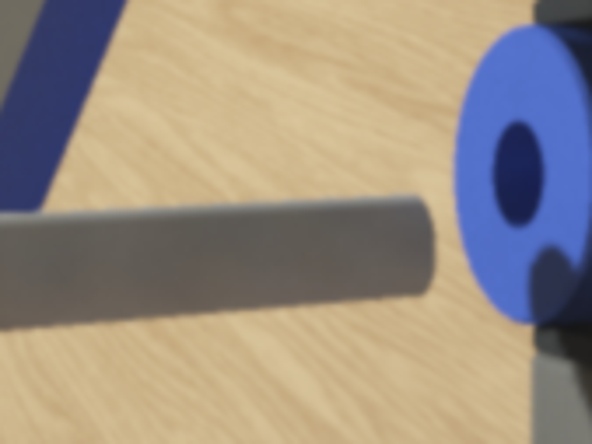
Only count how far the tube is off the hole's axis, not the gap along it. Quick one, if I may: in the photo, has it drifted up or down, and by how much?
Down, 4.7 mm
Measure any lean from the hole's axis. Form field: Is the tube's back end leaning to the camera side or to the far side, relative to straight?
The back end leans 2° to the far side.
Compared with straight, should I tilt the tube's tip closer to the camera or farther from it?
Farther from the camera.
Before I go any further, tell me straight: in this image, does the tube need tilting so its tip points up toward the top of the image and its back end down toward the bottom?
No
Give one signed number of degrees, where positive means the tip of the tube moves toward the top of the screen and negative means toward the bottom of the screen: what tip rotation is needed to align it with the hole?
-2
